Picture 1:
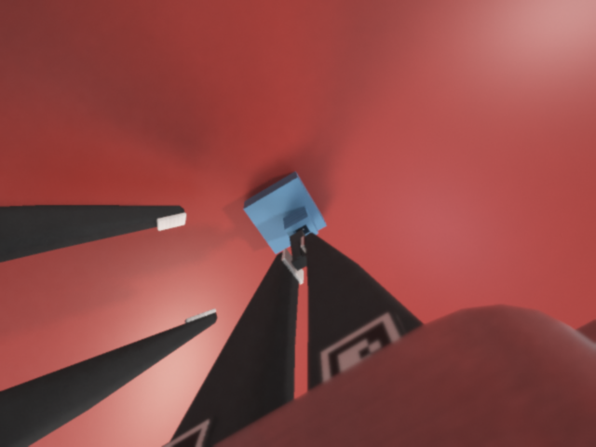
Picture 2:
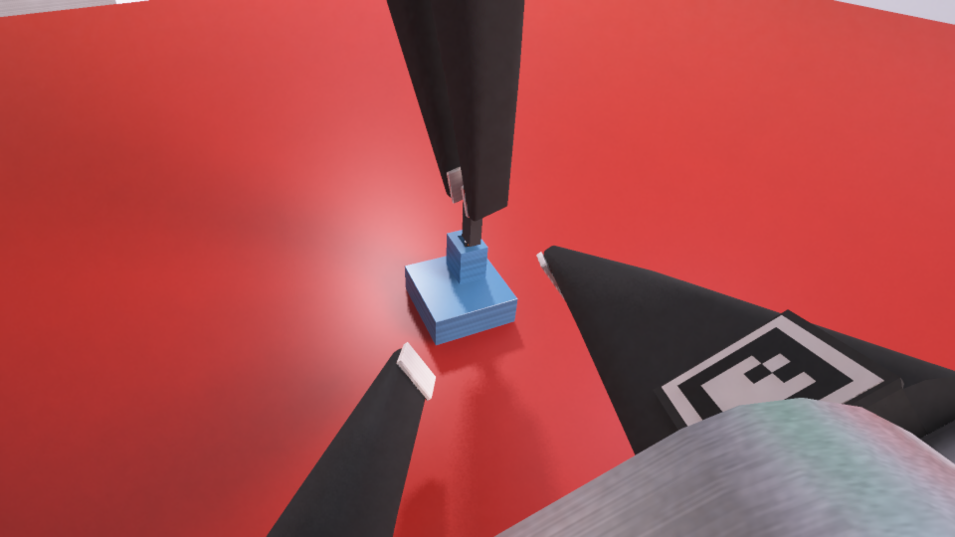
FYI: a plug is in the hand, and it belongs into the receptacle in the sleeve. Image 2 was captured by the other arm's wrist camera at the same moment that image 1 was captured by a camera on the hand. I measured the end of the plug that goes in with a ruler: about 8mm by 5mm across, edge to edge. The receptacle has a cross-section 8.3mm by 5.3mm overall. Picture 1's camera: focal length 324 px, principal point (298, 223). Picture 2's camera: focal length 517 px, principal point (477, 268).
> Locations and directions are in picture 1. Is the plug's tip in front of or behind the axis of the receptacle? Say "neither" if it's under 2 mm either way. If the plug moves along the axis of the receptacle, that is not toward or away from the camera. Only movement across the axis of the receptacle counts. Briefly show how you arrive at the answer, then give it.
Picture 1: tip at (297, 236), receptacle at (301, 231)
Picture 2: tip at (471, 240), receptacle at (467, 240)
Let g be the gap along the axis, d the offset away from picture 1's camera, and s the offset to the right in picture 1
s ≈ -2.8 mm
In picture 1 it looks 2.0 mm out along the axis: 0.44 g + 0.9 d + 0.02 s = 2.0
In picture 2 it looks -0.1 mm out along the axis: 0.8 g + 0.08 d + 0.59 s = -0.1
Solving: g = 1.8 mm, d = 1.4 mm
Answer: neither
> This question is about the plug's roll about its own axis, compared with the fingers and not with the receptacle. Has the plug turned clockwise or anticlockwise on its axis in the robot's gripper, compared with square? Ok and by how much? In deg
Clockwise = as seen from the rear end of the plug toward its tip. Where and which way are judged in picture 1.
clockwise, 6 degrees
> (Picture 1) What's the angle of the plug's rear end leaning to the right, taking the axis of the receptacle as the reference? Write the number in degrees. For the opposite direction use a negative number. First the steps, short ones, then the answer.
Tip at (297, 236)
20 mm back along its center line: (301, 254)
If it were straight, that would be at (301, 254)
The difference has a component of 0.2 px to the left
At about 2.0 px/mm, that's 0.2 / 2.0 = 0.1 mm
Its rear end leans asin(0.1 / 20) = 0° that way
Answer: 0
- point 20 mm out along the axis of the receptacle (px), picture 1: (305, 248)
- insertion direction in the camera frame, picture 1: [-0.09, -0.41, 0.91]
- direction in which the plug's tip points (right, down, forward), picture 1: [-0.09, -0.41, 0.91]
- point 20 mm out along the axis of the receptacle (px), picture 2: (469, 199)
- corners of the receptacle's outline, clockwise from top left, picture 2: (457, 236), (468, 233), (477, 244), (465, 247)
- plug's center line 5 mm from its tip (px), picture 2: (471, 230)
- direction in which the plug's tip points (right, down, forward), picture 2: [-0.05, 0.77, 0.64]
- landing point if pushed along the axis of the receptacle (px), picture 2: (470, 244)
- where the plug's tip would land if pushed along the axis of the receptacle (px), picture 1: (297, 234)
